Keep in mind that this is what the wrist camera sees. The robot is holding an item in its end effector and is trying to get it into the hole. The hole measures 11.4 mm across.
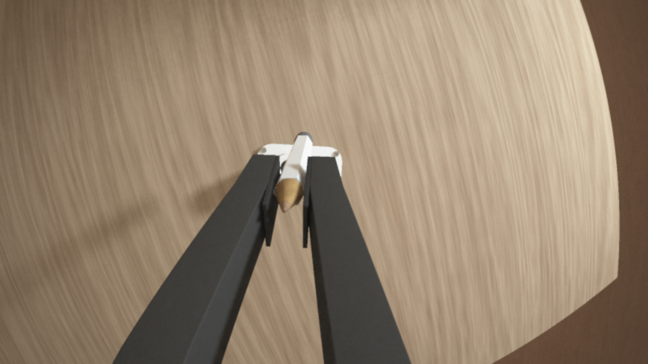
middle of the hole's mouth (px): (288, 168)
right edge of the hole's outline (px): (296, 167)
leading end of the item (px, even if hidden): (304, 140)
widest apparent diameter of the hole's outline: 16 px
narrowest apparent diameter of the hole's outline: 16 px

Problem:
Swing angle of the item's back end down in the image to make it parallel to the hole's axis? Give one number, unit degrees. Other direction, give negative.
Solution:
-11.3

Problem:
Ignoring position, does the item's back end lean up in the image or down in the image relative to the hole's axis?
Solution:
down
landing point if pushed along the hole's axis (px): (300, 141)
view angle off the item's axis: 10.1°

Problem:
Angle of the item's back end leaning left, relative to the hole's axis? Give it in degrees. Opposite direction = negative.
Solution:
7.7

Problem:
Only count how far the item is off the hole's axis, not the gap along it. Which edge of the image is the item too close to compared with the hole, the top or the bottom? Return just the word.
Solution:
top

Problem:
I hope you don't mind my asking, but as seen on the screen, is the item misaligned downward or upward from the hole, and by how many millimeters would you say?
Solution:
Upward, 19.0 mm
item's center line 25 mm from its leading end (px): (301, 147)
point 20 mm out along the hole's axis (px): (289, 169)
